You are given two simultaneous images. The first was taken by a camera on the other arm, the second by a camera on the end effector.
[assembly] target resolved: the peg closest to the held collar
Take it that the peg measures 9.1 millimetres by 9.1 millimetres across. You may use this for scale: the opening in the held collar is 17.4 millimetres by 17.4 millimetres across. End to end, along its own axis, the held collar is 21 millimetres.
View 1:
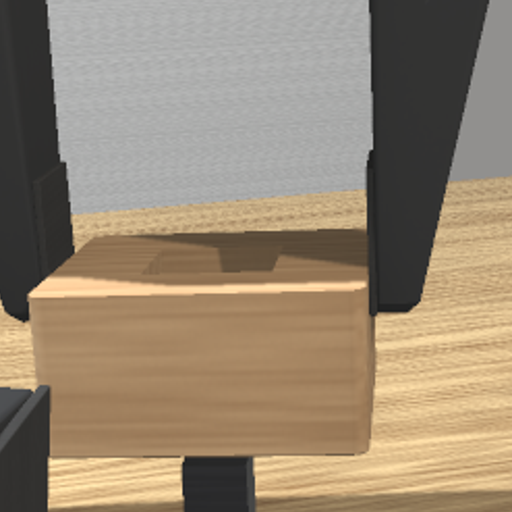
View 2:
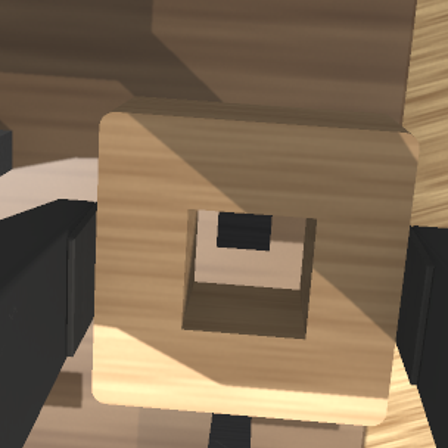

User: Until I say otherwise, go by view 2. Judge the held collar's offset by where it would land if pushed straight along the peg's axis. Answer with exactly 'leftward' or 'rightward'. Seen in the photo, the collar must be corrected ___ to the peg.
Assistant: leftward
